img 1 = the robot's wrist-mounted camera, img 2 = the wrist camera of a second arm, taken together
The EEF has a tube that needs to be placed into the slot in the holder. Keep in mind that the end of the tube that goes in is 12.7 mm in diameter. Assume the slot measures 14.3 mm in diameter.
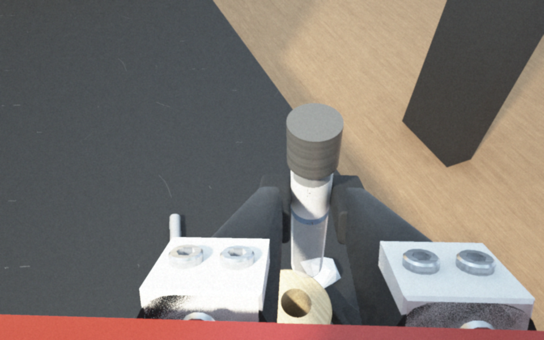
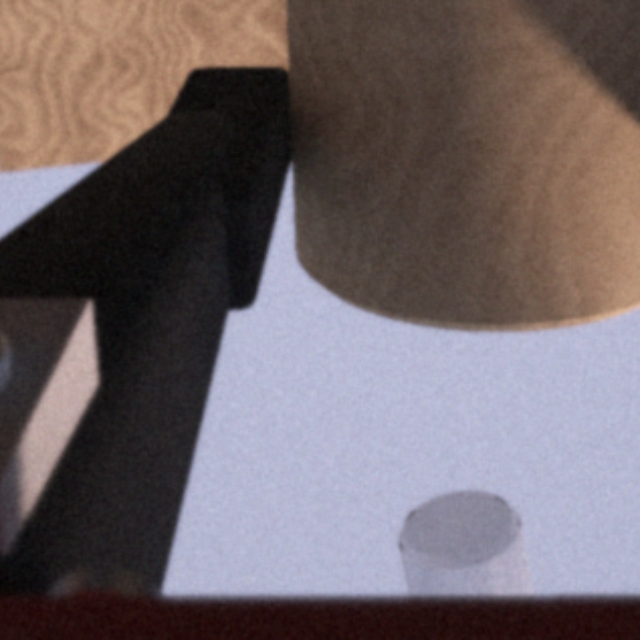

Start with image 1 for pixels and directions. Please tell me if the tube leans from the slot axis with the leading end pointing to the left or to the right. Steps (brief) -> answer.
Leading end at [306, 264]
50 mm back along its center line: [311, 188]
If it were straight, that would be at [331, 181]
The difference has a component of 17.5 px to the left
At about 3.14 px/mm, that's 17.5 / 3.14 = 5.6 mm
Its tail end leans asin(5.6 / 50) = 6° that way, so its leading end points to the right
Answer: Right

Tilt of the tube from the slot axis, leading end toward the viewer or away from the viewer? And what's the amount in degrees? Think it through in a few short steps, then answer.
Leading end at [306, 264]
50 mm back along its center line: [311, 188]
If it were straight, that would be at [331, 181]
The difference has a component of 11.0 px toward the viewer
At about 2.24 px/mm, that's 11.0 / 2.24 = 4.9 mm
Its tail end leans asin(4.9 / 50) = 6° that way, so its leading end points away from the viewer
Answer: 6° away

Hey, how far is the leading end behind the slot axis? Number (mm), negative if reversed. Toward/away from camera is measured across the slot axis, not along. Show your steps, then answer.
Image 1: leading end at [306, 264], slot at [296, 302]
Image 2: leading end at [457, 522], slot at [466, 254]
Let g be the gap along the axis, d the offset away from image 1's camera, and s the offset to the right in image 1
s ≈ -0.2 mm
In image 1 it looks 15.4 mm out along the axis: 0.47 g + 0.88 d = 15.4
In image 2 it looks 27.1 mm out along the axis: 0.93 g - 0.23 d + 0.3 s = 27.1
Solving: g = 29.6 mm, d = 1.7 mm
Answer: 1.7
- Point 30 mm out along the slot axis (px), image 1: [306, 267]
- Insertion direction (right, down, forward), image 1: [-0.10, 0.70, 0.71]
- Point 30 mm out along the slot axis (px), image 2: [468, 531]
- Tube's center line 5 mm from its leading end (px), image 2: [465, 564]
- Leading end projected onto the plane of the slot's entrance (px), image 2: [454, 250]
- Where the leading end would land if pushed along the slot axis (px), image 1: [296, 299]

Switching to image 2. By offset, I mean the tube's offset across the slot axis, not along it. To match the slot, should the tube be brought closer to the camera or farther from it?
Closer

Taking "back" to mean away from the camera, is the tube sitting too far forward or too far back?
too far back
